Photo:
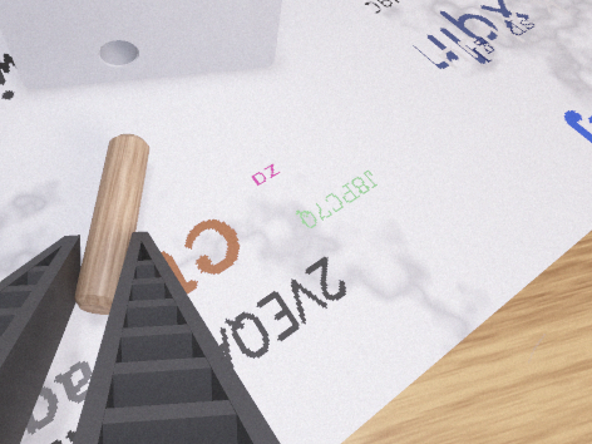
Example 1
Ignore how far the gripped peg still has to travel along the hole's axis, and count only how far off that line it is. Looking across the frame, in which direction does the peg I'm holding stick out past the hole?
To the right.

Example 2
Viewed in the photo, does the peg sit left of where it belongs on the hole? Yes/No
No

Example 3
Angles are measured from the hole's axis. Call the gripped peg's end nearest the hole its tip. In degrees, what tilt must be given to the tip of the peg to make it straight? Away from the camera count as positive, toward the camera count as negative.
+3.7°

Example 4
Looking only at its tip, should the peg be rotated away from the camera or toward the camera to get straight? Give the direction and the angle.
Away from the camera, 3.7°

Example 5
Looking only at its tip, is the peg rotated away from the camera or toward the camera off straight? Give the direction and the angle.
Toward the camera, 3.7°

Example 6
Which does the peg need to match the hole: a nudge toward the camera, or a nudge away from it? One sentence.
It needs a nudge toward the camera.

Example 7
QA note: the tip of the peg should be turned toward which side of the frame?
Left
